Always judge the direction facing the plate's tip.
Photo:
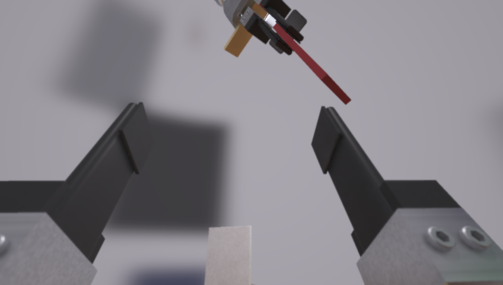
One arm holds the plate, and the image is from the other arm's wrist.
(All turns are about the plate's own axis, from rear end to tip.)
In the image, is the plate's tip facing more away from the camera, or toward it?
toward
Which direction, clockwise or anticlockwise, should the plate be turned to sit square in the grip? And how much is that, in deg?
4° anticlockwise
